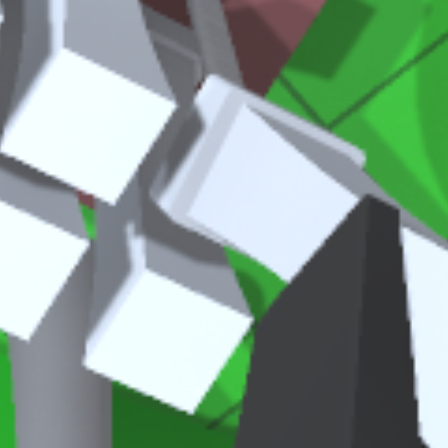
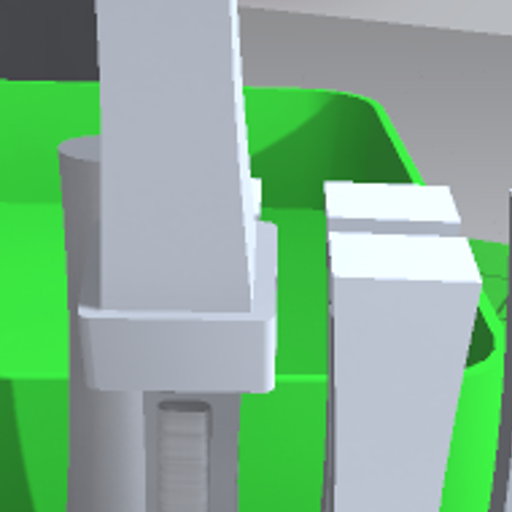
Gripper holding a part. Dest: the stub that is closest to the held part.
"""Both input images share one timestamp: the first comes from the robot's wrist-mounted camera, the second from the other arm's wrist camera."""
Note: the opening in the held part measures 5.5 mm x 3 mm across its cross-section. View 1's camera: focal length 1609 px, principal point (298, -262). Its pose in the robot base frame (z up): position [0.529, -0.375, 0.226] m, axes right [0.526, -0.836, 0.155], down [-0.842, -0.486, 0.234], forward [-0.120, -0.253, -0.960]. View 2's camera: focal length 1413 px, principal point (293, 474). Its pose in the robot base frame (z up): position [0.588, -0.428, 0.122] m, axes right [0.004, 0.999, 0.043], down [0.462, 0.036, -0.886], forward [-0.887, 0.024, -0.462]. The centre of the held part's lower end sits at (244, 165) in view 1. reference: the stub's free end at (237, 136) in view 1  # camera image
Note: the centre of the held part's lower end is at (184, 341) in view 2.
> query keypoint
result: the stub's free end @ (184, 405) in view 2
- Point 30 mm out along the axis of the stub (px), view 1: (276, 290)
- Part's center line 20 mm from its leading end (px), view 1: (307, 214)
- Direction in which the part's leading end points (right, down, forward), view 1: [-0.33, 0.02, 0.94]
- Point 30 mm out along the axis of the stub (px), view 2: (187, 81)
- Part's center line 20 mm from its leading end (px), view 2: (175, 152)
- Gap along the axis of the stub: 6.4 mm
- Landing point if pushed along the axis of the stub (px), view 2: (184, 405)
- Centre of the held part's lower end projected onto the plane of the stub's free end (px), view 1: (237, 137)
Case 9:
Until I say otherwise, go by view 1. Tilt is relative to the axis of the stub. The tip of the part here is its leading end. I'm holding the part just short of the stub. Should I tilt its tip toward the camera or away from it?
Toward the camera.
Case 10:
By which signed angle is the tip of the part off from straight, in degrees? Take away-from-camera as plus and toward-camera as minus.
+12°
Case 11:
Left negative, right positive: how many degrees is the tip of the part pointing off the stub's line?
-13°
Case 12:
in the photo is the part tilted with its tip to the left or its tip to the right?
left
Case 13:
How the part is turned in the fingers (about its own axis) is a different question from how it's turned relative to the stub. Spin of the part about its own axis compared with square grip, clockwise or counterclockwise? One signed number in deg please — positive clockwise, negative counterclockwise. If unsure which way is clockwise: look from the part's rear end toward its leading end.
-1
